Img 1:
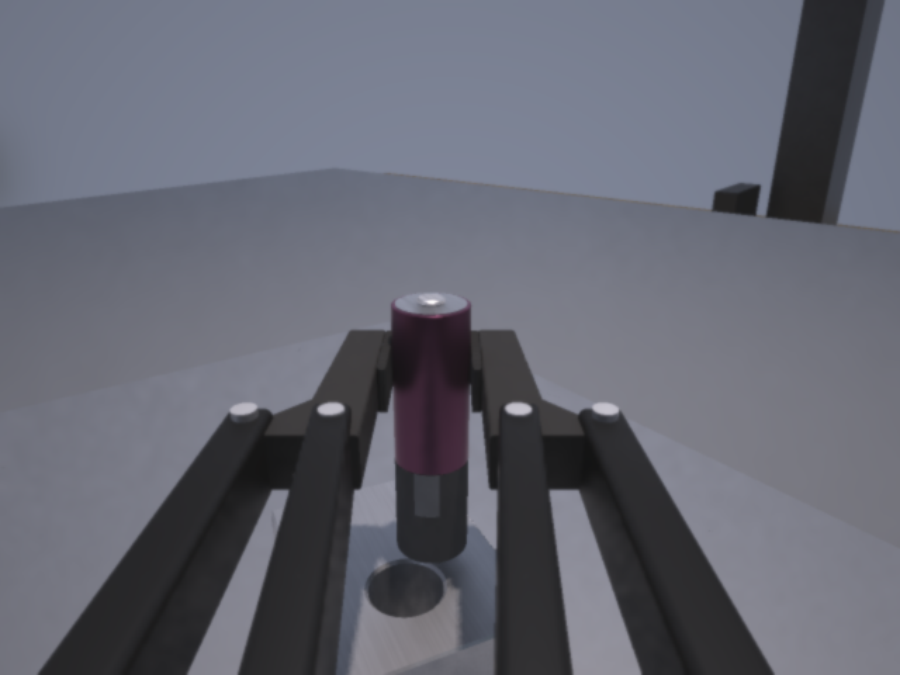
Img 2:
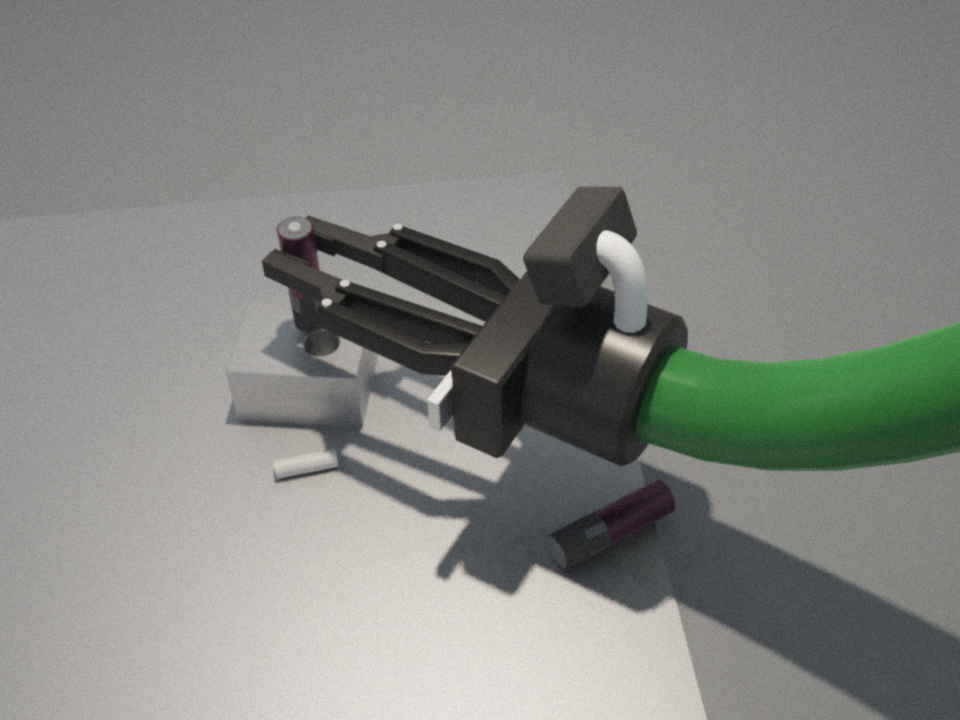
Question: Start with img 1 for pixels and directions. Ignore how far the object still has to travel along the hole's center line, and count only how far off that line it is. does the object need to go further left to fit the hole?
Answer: yes
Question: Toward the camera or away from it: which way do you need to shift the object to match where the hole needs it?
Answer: Toward
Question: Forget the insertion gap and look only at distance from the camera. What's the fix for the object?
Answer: Move it toward the camera.
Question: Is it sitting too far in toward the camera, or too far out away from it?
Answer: Too far out away from it
